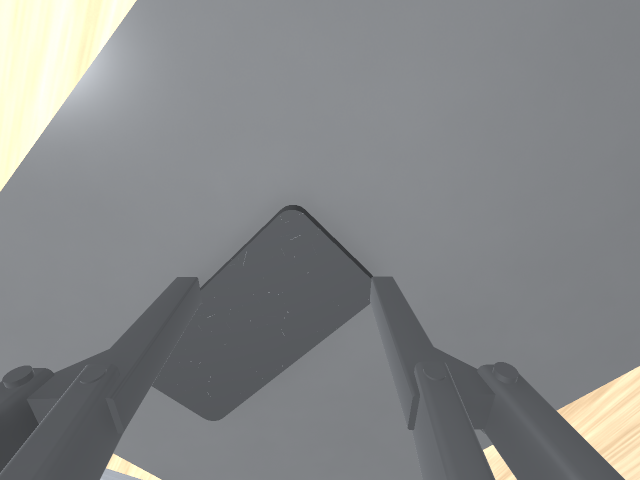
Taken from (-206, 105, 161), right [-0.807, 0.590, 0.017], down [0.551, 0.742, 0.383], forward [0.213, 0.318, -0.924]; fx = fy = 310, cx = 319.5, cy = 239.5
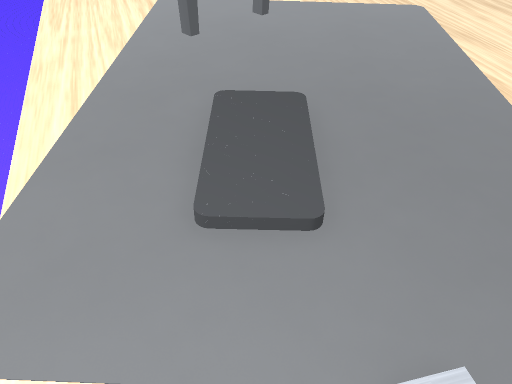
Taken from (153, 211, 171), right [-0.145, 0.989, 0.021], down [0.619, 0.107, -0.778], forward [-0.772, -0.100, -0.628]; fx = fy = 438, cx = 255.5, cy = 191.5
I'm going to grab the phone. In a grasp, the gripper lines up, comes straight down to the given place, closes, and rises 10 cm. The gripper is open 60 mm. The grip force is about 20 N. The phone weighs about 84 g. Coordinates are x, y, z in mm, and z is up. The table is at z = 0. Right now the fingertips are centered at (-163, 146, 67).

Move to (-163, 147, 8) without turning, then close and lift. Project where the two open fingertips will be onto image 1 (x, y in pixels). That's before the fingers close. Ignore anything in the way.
(238, 231) and (352, 231)

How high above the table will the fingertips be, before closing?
8 mm

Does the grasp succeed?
No

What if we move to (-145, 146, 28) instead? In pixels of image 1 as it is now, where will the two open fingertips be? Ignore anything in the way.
(200, 266) and (325, 266)

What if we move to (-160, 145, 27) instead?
(221, 246) and (349, 246)

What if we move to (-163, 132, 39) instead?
(199, 232) and (342, 232)

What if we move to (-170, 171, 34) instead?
(272, 281) and (399, 280)
